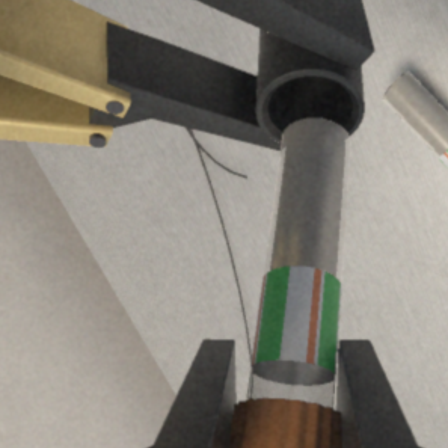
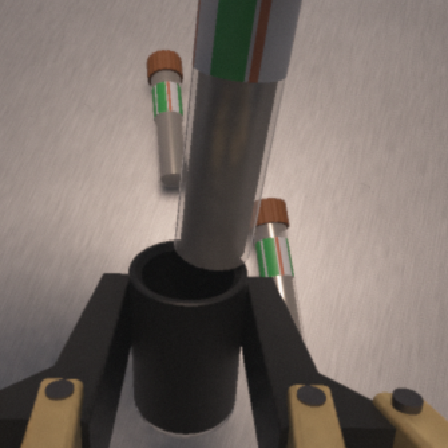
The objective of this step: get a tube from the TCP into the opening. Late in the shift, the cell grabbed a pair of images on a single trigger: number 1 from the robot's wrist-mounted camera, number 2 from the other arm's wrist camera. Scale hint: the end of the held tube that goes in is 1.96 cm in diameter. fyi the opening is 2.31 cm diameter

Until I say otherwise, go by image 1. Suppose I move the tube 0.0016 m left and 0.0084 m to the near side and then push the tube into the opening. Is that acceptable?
Not yet. Swing the tube's back end 6° right, pivoting on its tip. Then make that move, and slide it straight in.
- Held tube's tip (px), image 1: [316, 140]
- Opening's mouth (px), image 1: [310, 114]
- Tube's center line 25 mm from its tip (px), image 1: [309, 214]
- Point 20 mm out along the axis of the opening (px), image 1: [311, 173]
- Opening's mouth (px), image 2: [188, 267]
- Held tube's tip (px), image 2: [211, 249]
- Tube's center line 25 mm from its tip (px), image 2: [225, 160]
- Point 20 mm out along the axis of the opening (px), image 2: [190, 193]
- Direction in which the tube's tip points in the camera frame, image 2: [-0.10, 0.84, 0.53]
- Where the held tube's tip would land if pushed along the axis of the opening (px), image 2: [211, 255]
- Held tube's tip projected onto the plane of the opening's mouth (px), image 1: [316, 136]

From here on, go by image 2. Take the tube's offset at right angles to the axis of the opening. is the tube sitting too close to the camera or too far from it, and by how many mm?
too far from the camera, 6.5 mm

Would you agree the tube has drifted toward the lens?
No
